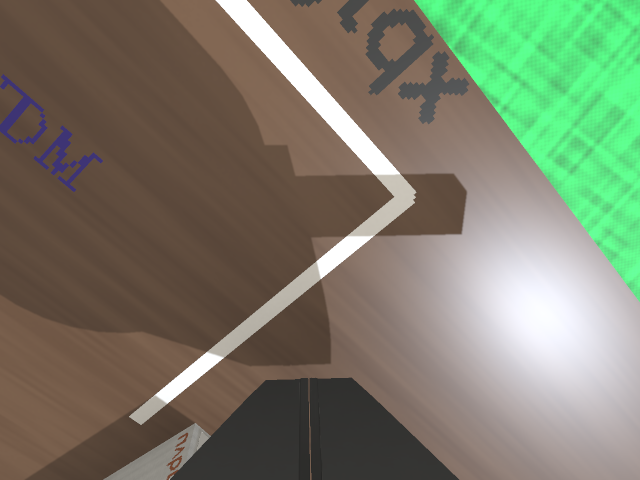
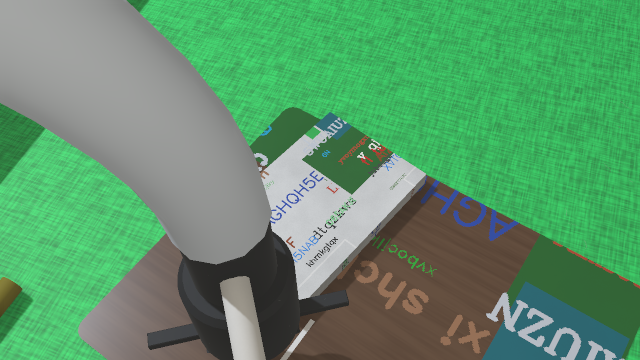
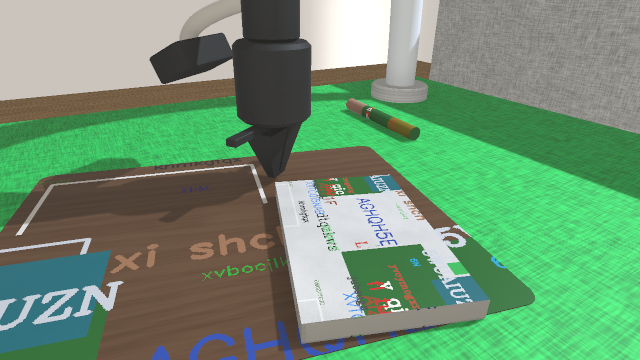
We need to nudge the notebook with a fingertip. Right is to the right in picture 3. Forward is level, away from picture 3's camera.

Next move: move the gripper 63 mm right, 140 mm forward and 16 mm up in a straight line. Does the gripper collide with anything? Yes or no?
No
